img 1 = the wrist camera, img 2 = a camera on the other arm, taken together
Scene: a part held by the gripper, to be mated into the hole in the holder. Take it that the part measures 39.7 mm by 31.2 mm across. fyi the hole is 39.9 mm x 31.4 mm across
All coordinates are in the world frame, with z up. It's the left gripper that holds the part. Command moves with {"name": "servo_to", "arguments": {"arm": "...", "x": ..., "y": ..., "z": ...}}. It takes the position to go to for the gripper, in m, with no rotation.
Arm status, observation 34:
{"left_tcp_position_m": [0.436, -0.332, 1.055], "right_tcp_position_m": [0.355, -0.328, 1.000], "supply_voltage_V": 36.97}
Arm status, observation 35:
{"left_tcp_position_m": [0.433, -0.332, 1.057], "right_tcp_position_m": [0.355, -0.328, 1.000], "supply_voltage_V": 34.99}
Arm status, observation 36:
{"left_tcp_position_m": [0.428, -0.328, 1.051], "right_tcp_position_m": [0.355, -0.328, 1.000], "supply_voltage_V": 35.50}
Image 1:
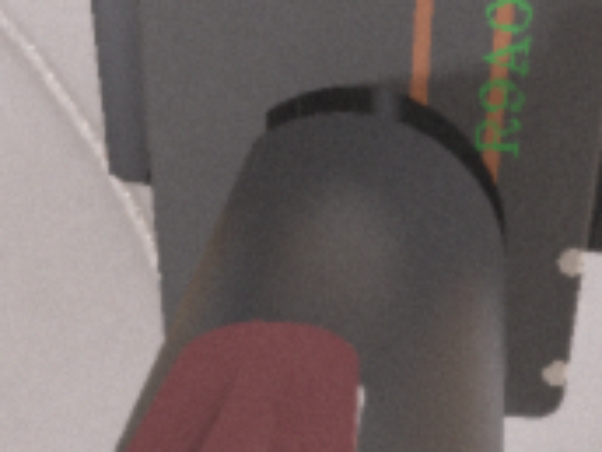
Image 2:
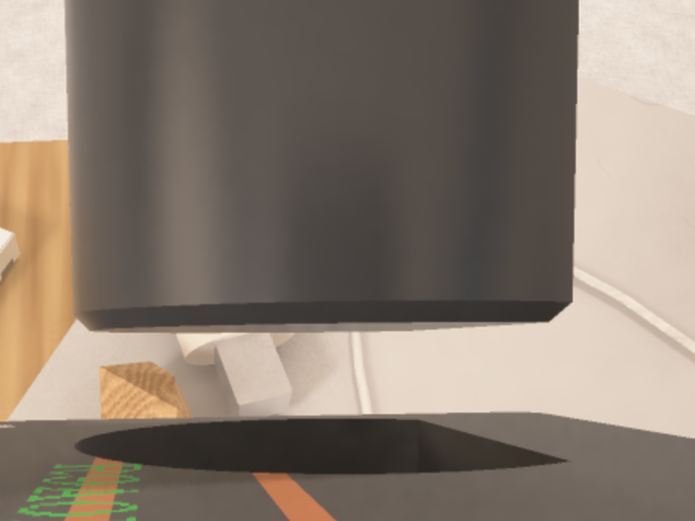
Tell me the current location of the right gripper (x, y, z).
[0.355, -0.328, 1.000]
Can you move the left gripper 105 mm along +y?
{"name": "servo_to", "arguments": {"arm": "left", "x": 0.428, "y": -0.223, "z": 1.051}}
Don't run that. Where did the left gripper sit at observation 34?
[0.436, -0.332, 1.055]
